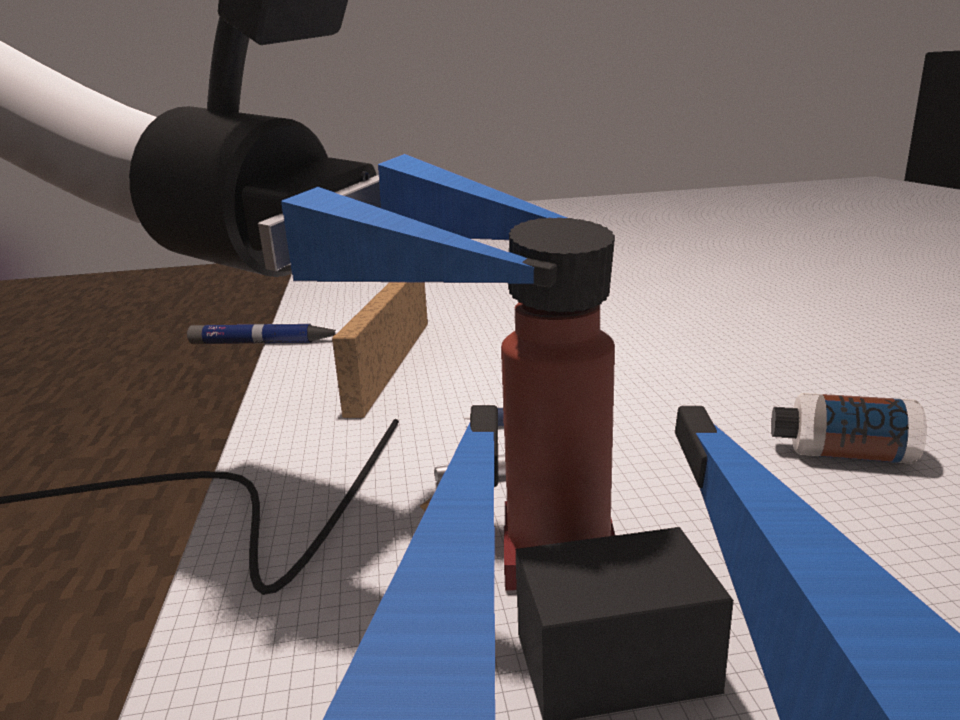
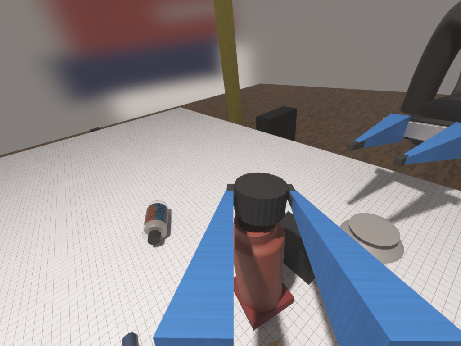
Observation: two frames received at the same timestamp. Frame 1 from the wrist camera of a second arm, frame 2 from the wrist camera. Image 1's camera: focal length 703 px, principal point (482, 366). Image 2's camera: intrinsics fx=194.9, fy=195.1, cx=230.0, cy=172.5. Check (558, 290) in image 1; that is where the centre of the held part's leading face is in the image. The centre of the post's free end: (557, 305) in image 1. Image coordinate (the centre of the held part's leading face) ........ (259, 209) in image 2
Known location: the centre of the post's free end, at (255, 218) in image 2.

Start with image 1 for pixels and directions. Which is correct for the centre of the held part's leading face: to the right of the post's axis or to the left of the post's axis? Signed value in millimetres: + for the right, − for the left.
0.6
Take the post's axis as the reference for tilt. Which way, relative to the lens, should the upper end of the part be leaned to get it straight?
Away from the lens
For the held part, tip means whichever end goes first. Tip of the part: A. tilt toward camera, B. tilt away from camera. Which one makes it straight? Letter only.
A
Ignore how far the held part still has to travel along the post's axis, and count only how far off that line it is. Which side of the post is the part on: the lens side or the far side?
the lens side
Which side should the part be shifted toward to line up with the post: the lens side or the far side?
the far side
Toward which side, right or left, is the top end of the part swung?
right
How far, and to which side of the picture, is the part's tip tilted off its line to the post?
3° to the left
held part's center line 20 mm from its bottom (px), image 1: (561, 239)
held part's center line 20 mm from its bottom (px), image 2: (260, 186)
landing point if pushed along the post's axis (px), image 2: (259, 216)
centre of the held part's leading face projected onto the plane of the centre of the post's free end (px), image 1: (558, 308)
